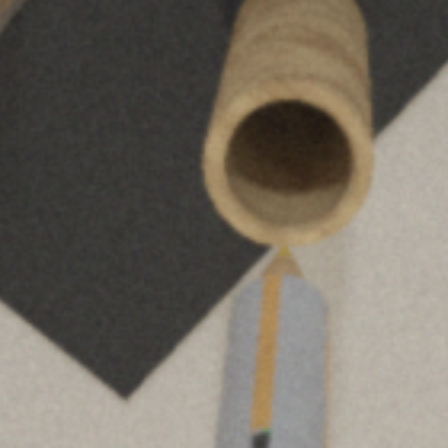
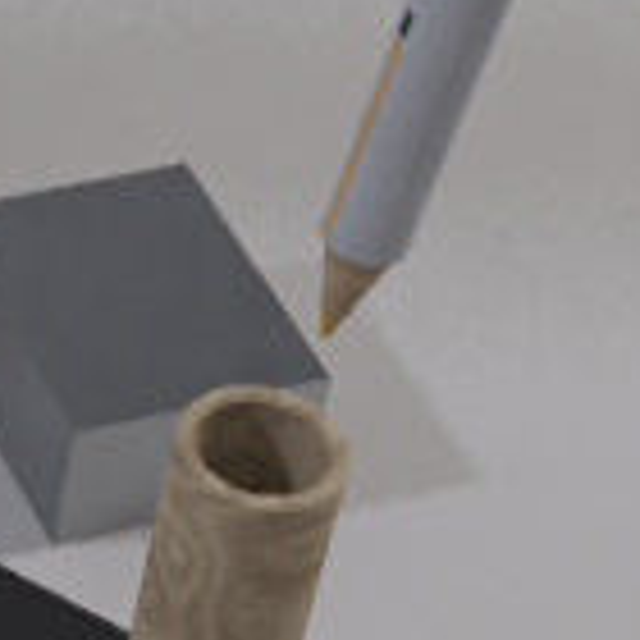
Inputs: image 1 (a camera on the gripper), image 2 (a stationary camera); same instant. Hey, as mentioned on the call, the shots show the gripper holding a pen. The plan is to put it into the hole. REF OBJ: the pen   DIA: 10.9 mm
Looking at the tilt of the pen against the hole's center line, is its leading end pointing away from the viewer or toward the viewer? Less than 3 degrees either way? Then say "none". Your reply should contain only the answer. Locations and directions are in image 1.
Toward

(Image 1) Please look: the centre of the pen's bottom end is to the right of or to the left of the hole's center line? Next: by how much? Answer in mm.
Right, 0.4 mm

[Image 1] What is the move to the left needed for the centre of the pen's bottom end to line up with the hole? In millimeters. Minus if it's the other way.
0.4

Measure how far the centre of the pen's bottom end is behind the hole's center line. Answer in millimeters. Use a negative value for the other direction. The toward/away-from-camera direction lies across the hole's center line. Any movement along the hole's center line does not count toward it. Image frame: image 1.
4.2

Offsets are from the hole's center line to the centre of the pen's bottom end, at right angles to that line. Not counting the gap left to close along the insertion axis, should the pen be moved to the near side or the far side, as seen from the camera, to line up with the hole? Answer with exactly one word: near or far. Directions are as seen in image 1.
near
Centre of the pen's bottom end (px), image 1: x=284, y=250
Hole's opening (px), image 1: x=288, y=166
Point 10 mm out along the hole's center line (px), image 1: x=286, y=192
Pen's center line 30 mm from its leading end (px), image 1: x=275, y=387
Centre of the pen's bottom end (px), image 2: x=324, y=335
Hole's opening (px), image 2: x=263, y=444
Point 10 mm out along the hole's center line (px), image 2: x=277, y=386
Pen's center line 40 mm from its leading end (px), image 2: x=427, y=78
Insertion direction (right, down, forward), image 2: [-0.04, 0.72, 0.69]
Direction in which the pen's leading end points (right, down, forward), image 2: [-0.15, 0.72, 0.67]
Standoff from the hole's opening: 18.2 mm
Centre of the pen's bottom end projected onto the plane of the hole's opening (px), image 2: x=296, y=442
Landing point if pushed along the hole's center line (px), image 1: x=289, y=199

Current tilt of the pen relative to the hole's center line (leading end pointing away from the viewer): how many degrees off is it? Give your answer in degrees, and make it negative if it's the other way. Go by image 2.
-3
